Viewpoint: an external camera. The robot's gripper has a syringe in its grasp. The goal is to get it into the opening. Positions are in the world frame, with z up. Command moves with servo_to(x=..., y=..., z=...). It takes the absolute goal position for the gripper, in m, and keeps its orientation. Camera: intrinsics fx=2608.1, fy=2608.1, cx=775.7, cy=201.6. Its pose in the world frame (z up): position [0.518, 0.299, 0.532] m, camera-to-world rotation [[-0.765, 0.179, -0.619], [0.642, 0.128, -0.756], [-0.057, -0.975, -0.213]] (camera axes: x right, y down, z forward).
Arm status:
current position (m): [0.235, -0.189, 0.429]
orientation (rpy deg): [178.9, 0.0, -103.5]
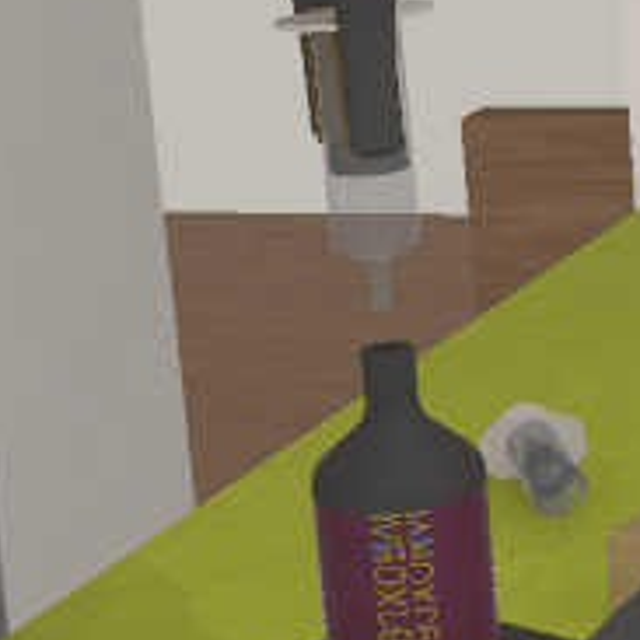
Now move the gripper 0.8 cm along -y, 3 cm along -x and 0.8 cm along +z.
servo_to(x=0.205, y=-0.197, z=0.437)
